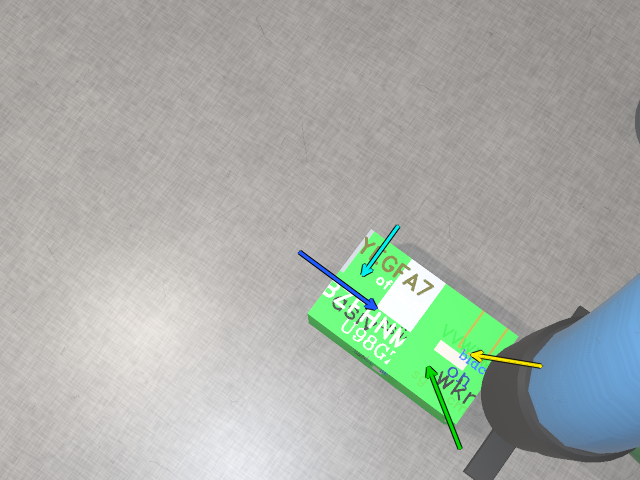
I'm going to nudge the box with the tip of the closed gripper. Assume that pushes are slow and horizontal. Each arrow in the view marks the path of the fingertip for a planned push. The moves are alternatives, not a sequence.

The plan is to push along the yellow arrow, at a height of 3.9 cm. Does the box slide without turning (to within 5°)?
Yes.

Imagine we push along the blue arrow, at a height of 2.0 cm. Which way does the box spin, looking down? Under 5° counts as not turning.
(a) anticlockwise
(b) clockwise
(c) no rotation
c
